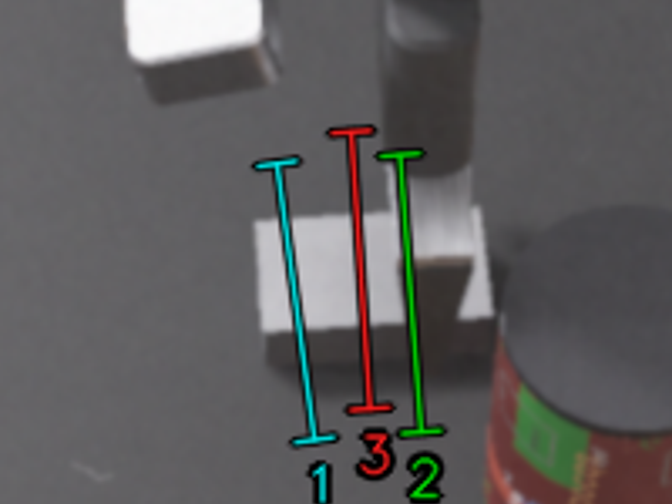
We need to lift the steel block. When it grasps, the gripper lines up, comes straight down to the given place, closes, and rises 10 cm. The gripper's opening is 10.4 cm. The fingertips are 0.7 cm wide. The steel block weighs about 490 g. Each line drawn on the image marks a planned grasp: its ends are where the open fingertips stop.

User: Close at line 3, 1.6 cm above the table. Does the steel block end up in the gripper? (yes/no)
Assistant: yes
